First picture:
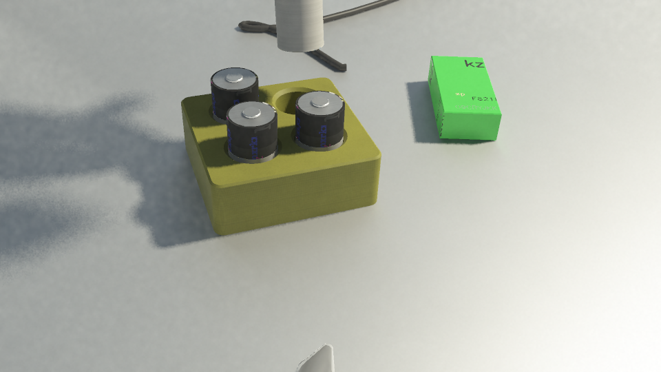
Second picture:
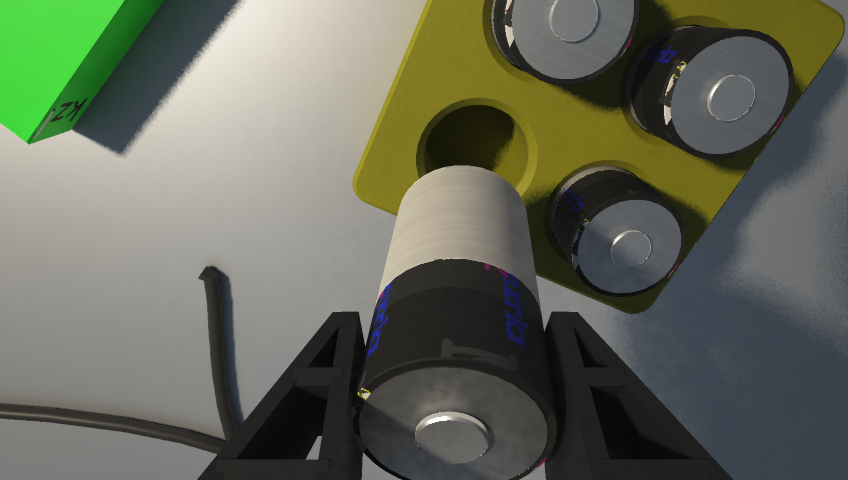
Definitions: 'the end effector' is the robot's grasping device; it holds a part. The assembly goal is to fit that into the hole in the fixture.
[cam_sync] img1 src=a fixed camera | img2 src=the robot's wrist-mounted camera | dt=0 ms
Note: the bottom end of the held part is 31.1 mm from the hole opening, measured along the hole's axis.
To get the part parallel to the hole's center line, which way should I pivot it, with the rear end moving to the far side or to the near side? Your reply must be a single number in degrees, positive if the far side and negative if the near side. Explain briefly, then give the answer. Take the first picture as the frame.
If it were straight, the part would be seen about 63° from end-on
It's seen about 74° from end-on
Its rear end leans 74 - 63 = 11° to the far side, so its tip points to the near side
So: -11

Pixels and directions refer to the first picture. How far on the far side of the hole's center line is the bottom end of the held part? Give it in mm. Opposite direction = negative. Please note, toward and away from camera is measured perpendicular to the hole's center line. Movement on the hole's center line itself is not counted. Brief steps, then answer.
The first picture: tip at [300, 45], hole at [298, 100]
The second picture: tip at [461, 222], hole at [476, 159]
Let g be the gap along the axis, d the offset away from the first picture's camera, and s the offset to the right in the first picture
s ≈ 0.9 mm
In the first picture it looks 30.4 mm out along the axis: 0.85 g + 0.52 d = 30.4
In the second picture it looks -7.0 mm across the axis (right is positive): -0.9 d - 0.44 s = -7.0
Solving: g = 31.3 mm, d = 7.3 mm
So: 7.3

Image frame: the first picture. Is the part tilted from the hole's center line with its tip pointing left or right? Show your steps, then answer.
Tip at [300, 45]
20 mm back along its center line: [298, 10]
If it were straight, that would be at [301, 12]
The difference has a component of 2.2 px left
At about 1.84 px/mm, that's 2.2 / 1.84 = 1.2 mm
Its rear end leans asin(1.2 / 20) = 3° that way, so its tip points right
So: right

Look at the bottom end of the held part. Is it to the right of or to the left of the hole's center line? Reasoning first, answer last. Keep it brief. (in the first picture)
Tip at [300, 45], hole at [298, 100]
Gap along the axis ≈ 31.1 mm
Pushed straight in, it lands at [300, 93]
Its miss has a component of 1.5 px right
Scale that way ≈ 1.72 px/mm
Offset = 1.5 / 1.72 = 0.9 mm
So: right
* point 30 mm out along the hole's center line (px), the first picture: [299, 53]
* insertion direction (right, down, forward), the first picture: [-0.04, 0.78, 0.62]
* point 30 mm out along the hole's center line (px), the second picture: [490, 198]
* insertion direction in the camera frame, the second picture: [0.00, -0.39, 0.92]
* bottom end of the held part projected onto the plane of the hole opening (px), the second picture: [453, 178]

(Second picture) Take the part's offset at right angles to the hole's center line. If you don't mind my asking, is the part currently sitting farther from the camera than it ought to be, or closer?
farther
